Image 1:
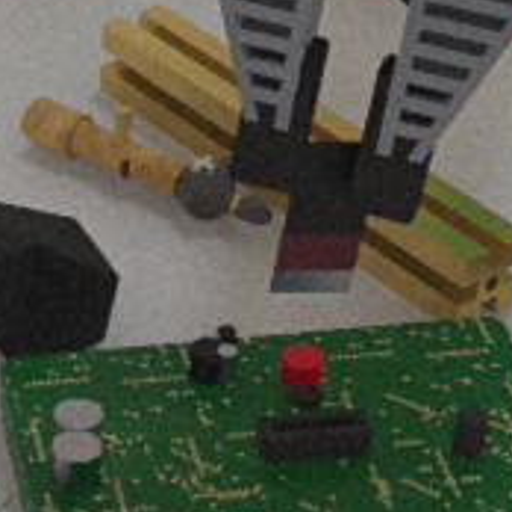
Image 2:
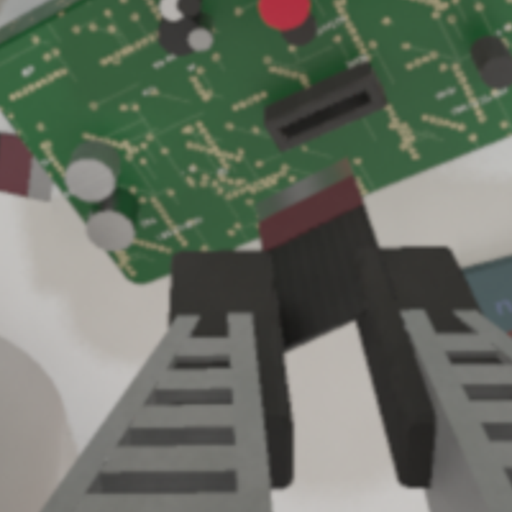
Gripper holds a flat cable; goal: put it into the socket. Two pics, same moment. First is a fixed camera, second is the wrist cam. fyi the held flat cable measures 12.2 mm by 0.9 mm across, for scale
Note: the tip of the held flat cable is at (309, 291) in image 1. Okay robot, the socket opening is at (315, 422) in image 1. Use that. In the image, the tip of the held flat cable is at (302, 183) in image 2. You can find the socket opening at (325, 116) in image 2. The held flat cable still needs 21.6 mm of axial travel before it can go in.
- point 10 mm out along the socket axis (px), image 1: (322, 371)
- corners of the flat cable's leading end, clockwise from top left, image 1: (269, 289), (347, 289), (348, 292), (270, 293)
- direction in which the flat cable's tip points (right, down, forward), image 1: [-0.08, 0.81, 0.58]
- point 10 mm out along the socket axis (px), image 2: (329, 154)
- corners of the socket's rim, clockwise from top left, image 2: (279, 129), (365, 90), (372, 102), (286, 140)
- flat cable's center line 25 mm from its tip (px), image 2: (334, 323)
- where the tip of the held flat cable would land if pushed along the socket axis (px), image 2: (297, 95)
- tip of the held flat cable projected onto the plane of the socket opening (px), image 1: (295, 404)

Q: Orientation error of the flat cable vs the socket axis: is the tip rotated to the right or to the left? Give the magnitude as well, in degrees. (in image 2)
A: left, 5°

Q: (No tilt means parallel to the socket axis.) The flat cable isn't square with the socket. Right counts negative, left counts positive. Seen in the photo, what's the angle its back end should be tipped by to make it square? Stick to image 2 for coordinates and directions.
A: 5°

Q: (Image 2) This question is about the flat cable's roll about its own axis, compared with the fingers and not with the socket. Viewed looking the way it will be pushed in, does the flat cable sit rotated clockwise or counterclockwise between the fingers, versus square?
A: counterclockwise

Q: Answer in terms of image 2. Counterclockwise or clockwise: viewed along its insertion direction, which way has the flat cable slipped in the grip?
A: It has slipped counterclockwise in the grip.

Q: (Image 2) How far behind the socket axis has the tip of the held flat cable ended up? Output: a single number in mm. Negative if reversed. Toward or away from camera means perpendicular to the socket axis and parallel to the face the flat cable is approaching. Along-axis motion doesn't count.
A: -4

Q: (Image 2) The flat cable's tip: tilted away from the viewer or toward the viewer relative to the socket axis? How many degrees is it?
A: away, 4°

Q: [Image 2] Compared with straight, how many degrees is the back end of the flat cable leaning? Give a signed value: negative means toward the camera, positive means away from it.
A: -4°
